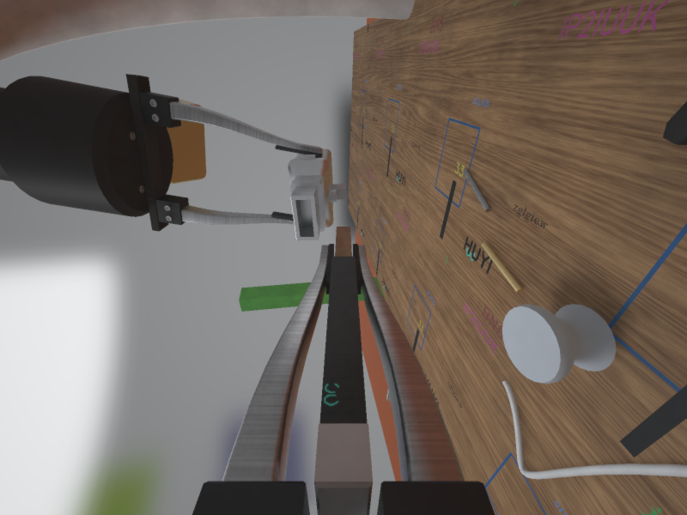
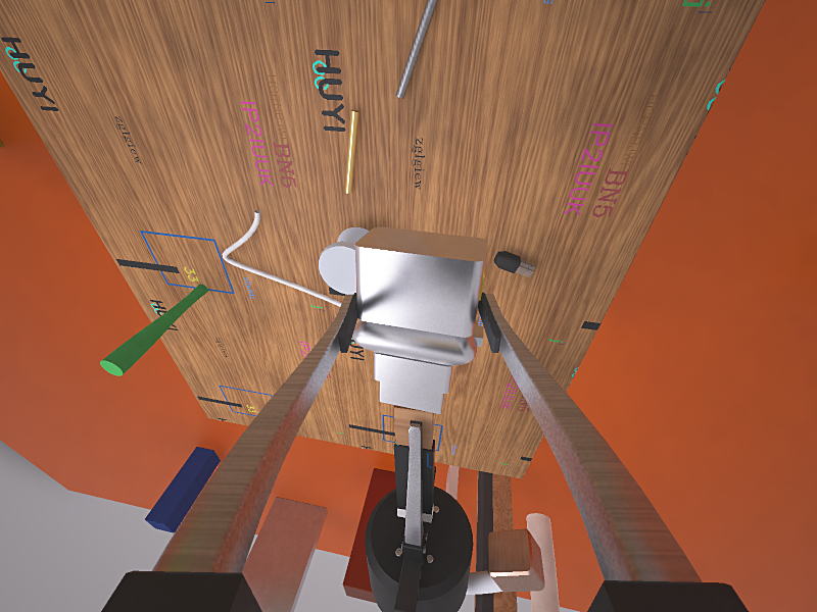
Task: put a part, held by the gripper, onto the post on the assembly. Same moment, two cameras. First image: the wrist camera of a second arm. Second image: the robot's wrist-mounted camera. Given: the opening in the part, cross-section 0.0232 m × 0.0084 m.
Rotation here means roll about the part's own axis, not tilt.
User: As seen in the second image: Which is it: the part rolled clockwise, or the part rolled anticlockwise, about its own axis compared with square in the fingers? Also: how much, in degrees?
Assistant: 12 deg clockwise

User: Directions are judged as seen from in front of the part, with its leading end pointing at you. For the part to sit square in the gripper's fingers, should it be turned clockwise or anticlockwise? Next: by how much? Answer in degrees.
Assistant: 12 deg clockwise

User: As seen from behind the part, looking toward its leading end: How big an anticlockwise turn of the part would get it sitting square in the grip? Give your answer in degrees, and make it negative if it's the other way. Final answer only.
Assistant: 12

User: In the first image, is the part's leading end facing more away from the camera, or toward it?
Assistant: toward

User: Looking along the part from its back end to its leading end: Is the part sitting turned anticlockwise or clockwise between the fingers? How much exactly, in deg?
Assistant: 12 deg clockwise

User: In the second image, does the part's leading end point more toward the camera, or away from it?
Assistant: away
